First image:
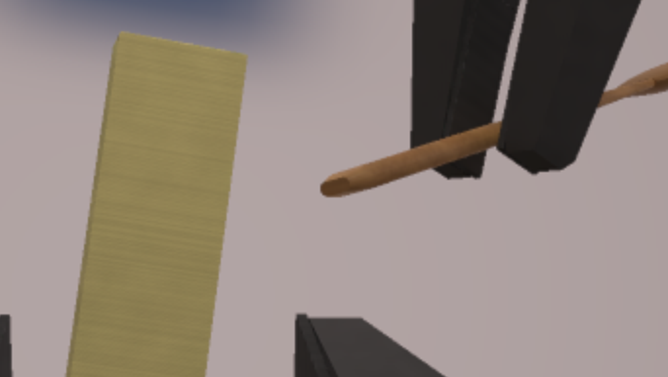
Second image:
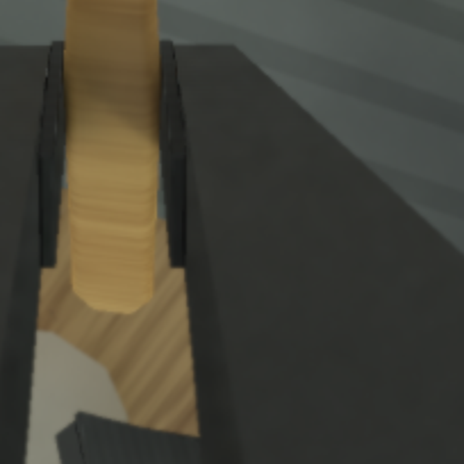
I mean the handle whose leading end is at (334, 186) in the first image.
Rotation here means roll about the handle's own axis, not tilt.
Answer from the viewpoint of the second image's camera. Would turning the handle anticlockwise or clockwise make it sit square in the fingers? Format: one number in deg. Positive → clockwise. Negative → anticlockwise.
-8
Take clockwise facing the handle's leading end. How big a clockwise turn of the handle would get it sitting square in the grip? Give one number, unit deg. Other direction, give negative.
8
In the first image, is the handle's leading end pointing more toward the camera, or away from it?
toward
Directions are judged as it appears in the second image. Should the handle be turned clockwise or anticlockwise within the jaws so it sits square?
anticlockwise
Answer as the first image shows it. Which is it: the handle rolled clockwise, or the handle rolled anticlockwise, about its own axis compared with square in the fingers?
anticlockwise
